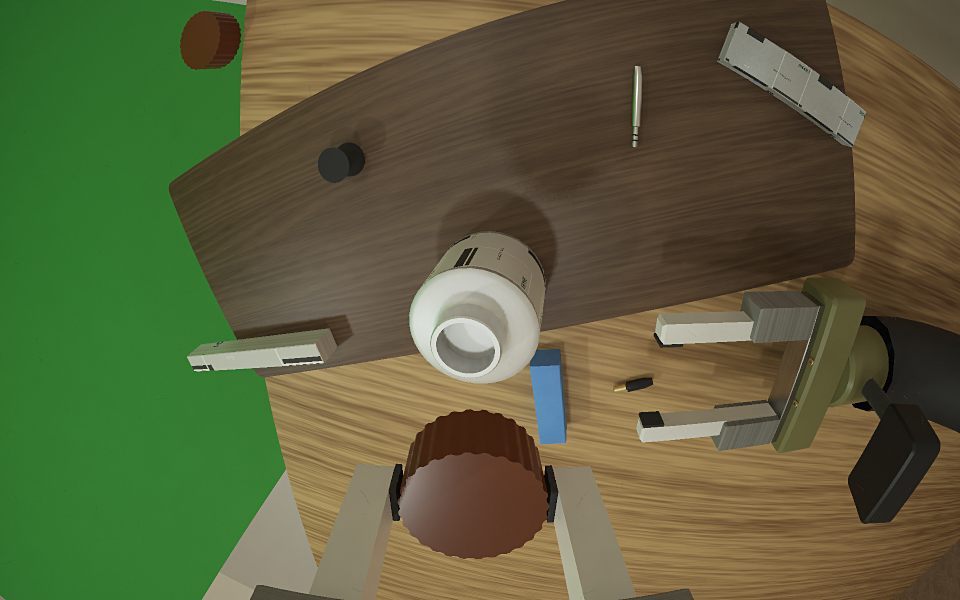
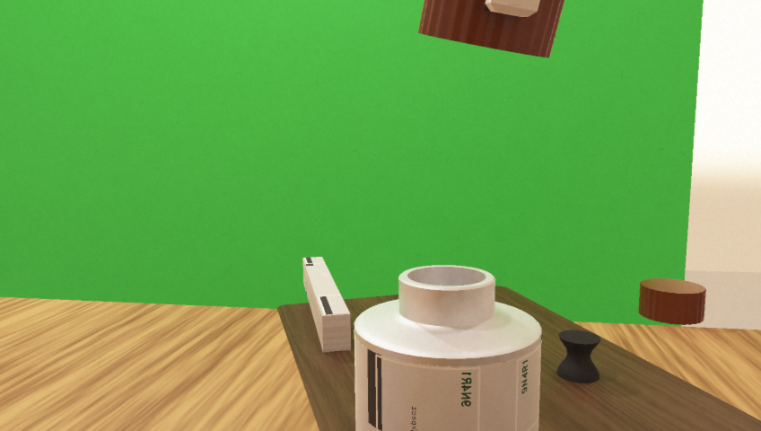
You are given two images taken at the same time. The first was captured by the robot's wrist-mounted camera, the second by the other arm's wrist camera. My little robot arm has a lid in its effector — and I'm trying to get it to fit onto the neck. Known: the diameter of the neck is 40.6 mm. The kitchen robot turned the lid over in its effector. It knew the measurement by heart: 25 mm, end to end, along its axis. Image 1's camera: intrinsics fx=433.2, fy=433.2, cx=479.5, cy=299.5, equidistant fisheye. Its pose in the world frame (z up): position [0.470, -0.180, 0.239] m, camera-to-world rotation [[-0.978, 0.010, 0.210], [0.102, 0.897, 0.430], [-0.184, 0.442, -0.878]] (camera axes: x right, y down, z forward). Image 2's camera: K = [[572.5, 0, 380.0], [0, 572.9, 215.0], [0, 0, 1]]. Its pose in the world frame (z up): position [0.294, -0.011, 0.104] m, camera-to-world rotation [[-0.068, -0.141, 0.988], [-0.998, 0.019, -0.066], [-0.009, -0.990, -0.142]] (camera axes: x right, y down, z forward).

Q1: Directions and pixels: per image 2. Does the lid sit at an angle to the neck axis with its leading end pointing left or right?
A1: left
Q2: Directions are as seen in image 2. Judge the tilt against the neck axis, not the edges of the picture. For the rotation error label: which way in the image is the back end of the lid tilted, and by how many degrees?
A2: Right, 12°
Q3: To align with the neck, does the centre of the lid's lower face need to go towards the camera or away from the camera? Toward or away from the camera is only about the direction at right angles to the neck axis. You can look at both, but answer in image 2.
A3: away
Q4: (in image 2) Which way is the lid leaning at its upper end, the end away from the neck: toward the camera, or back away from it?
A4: Toward the camera
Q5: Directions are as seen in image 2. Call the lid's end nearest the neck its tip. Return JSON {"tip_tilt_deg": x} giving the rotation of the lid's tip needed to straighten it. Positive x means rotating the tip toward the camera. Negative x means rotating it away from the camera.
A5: {"tip_tilt_deg": 10}
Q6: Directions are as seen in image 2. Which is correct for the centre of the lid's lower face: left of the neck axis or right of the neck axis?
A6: right
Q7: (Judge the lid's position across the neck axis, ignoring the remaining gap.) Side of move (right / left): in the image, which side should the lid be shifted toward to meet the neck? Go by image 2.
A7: Left
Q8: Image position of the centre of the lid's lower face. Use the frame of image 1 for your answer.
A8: (473, 465)
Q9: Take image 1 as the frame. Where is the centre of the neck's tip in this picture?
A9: (465, 349)
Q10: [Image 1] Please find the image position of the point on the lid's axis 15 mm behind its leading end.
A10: (473, 491)
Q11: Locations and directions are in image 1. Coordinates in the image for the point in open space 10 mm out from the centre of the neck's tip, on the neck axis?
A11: (461, 359)
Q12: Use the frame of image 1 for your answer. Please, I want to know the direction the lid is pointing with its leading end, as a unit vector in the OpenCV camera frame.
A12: [-0.01, -0.27, 0.96]
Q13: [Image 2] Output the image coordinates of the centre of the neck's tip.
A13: (446, 275)
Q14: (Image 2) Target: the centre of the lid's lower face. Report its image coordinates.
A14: (482, 45)
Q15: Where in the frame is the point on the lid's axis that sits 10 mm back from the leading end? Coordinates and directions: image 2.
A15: (489, 16)
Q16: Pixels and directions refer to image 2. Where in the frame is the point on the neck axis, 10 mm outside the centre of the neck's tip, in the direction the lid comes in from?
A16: (446, 252)
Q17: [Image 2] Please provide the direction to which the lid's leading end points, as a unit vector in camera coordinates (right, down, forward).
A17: [-0.17, 0.93, 0.33]
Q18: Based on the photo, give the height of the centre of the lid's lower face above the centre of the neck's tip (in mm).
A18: 91.1
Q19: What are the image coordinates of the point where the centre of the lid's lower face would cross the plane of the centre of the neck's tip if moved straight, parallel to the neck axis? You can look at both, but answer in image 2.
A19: (479, 290)
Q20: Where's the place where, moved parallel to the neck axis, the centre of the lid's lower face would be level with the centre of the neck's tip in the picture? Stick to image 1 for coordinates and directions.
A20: (507, 336)
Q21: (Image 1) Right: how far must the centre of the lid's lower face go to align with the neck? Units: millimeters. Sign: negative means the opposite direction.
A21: -19.6
